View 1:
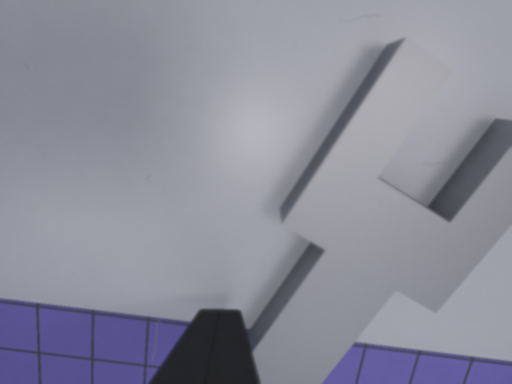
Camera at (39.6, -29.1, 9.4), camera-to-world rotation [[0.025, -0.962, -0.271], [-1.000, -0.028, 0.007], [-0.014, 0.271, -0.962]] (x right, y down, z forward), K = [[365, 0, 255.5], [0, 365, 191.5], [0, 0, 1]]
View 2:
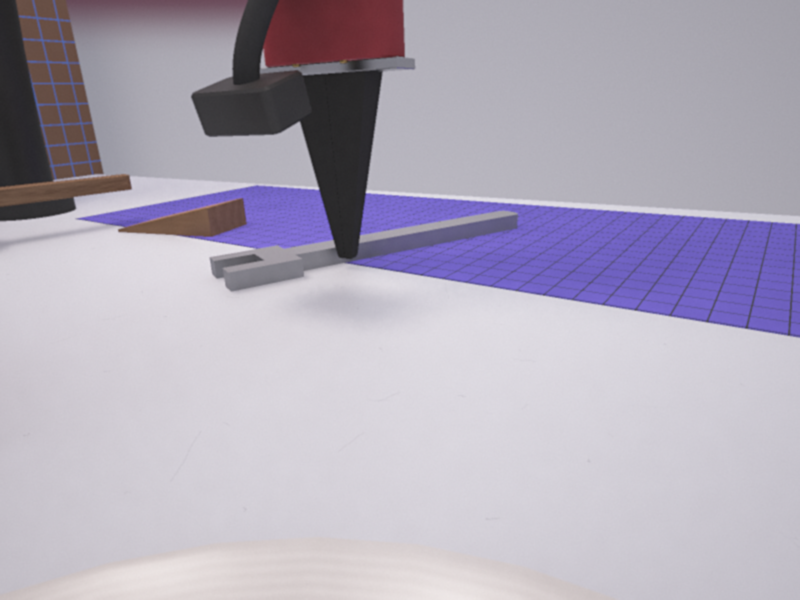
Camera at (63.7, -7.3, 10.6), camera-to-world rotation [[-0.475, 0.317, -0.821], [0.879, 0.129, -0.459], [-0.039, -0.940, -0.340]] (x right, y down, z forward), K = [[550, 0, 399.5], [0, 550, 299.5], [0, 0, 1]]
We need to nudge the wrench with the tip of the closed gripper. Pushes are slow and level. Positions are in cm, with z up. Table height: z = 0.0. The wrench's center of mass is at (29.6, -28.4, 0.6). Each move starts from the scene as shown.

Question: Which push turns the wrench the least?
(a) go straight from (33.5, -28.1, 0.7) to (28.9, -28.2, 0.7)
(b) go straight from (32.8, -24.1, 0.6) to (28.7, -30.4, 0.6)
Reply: (a)

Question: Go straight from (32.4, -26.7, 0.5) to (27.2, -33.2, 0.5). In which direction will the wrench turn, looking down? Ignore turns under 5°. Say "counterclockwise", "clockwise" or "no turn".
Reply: clockwise

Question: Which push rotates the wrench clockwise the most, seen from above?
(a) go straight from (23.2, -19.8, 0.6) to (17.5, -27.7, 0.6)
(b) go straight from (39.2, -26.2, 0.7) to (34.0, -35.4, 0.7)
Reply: (b)

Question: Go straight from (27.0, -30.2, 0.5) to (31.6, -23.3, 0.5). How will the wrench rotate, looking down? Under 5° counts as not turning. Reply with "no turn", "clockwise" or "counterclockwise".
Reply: clockwise

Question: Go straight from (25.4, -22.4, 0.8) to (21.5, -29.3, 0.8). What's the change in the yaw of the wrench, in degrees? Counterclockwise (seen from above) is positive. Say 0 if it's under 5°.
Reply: 26

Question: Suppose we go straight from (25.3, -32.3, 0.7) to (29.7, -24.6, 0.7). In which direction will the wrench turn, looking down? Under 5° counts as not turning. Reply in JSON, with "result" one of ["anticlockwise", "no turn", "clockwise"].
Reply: {"result": "clockwise"}

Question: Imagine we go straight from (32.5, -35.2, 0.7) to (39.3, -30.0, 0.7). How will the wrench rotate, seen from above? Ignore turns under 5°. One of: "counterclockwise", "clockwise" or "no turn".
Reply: counterclockwise

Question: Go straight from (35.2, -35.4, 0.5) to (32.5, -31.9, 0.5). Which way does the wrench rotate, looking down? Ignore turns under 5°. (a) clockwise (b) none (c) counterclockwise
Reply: b

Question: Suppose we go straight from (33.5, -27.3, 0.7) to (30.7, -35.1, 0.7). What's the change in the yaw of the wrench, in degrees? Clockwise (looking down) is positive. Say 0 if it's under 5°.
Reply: 28
